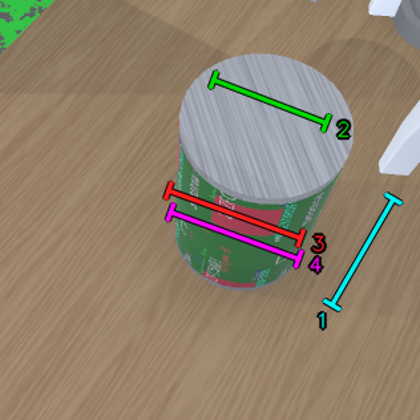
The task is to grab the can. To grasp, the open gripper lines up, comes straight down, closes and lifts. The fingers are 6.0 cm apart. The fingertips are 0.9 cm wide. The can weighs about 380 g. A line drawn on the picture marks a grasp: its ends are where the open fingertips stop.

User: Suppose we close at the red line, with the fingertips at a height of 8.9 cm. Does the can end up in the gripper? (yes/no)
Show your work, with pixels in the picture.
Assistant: Open fingertips: (168, 190) and (300, 238)
Way in: clear.
The fingers overlap it by 2.1 cm from their tips.
They only catch its edge, so the first finger pushes it aside.
Answer: no
